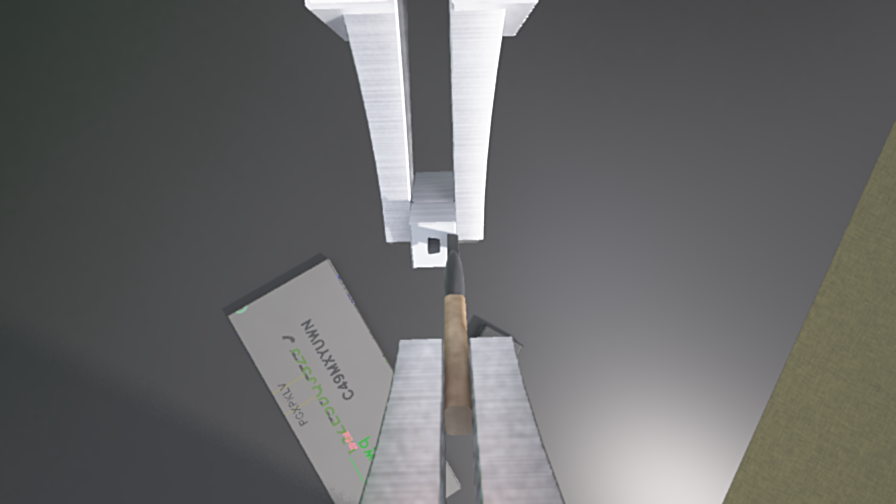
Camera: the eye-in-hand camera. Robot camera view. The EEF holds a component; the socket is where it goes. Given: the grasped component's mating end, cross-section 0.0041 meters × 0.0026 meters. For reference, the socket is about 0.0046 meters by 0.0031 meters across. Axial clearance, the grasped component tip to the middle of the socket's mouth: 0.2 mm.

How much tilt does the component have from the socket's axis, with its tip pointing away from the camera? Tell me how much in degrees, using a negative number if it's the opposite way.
1

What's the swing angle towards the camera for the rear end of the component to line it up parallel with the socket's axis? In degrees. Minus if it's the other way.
-1

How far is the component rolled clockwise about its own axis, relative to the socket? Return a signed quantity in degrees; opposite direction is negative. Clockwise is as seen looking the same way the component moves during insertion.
0

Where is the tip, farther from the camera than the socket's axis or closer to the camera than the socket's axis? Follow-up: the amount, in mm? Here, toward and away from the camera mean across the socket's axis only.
2 mm closer

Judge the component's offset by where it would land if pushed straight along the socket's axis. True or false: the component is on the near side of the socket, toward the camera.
True
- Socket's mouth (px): (433, 246)
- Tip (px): (452, 240)
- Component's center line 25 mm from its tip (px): (454, 307)
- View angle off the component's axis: 29°
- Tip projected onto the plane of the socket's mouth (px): (452, 240)
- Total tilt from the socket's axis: 1°
